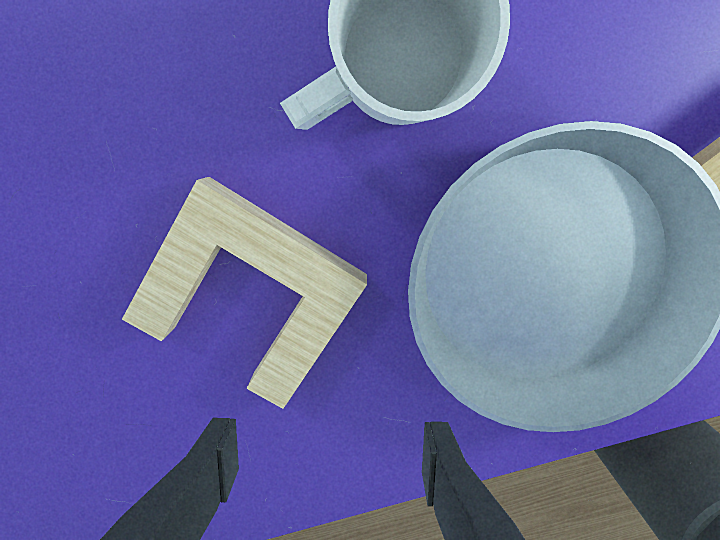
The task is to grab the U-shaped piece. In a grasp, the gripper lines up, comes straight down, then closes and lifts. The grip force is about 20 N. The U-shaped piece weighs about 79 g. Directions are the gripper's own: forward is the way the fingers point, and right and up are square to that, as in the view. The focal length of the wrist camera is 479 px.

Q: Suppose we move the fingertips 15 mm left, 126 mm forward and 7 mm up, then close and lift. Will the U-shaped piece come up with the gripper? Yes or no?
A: Yes
